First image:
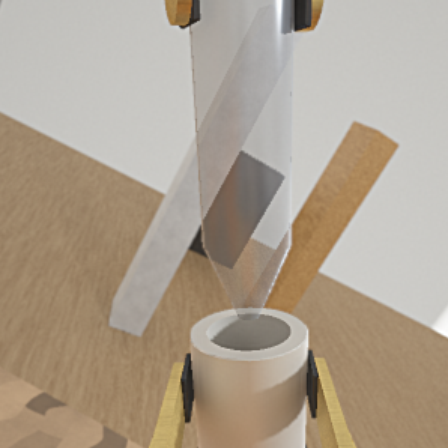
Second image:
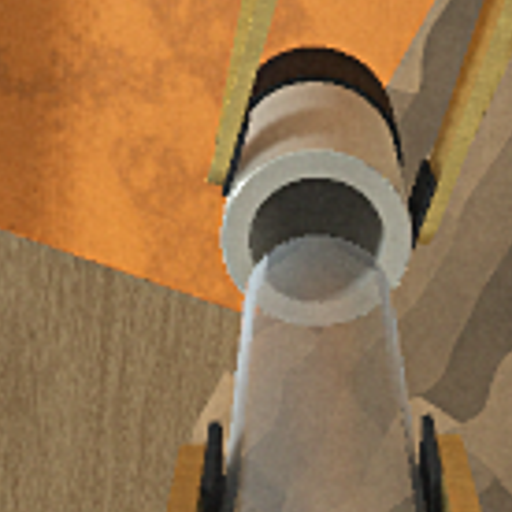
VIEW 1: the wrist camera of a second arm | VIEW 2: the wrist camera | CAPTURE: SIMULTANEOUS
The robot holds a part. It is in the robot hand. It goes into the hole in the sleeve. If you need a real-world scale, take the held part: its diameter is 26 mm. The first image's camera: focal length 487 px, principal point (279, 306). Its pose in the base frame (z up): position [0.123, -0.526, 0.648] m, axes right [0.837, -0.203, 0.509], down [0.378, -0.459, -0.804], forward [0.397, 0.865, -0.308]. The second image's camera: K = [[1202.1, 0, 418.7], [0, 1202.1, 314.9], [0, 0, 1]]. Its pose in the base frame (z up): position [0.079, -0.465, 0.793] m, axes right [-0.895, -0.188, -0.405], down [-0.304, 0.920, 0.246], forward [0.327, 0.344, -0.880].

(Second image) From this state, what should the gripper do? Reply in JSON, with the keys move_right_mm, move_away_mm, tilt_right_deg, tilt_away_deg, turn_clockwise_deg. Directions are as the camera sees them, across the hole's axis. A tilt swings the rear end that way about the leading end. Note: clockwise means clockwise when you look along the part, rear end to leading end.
{"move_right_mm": 0.0, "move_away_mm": 0.0, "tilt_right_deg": 0, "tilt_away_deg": 0, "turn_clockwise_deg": 0}

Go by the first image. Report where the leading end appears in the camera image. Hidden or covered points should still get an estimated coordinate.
(248, 315)

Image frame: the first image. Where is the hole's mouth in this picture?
(249, 330)

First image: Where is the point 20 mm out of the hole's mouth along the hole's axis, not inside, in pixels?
(247, 271)

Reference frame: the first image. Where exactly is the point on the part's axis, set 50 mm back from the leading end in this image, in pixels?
(244, 149)

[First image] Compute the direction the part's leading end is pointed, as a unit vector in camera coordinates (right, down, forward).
[0.00, 0.92, 0.40]

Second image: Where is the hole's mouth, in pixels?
(317, 241)

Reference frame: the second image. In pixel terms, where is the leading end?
(317, 252)

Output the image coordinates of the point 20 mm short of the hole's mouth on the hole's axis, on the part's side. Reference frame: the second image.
(318, 283)

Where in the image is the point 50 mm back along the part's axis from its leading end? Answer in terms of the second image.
(320, 377)

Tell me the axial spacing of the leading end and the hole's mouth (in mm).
5.2 mm

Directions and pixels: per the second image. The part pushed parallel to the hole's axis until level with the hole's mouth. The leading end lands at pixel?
(317, 241)

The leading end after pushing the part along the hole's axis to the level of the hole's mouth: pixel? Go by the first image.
(249, 330)
